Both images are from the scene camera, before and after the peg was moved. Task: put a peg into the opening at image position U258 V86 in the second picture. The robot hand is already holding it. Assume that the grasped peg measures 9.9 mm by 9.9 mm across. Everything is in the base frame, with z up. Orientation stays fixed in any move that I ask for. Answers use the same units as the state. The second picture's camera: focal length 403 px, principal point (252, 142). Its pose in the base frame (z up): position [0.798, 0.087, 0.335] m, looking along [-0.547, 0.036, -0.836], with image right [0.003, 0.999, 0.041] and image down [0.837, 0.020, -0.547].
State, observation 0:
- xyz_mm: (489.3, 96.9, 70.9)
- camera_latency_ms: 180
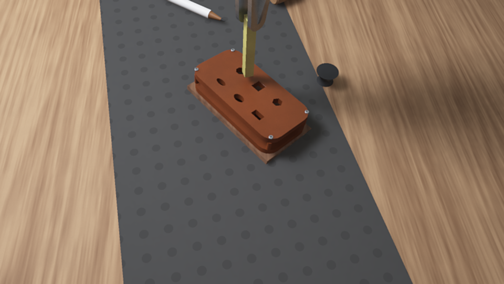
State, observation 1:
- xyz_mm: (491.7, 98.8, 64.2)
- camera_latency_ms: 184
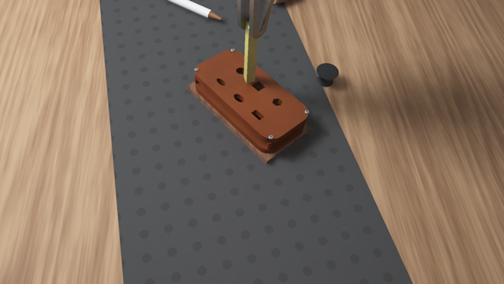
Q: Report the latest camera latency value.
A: 184 ms

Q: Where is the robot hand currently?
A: (491.7, 98.8, 64.2)
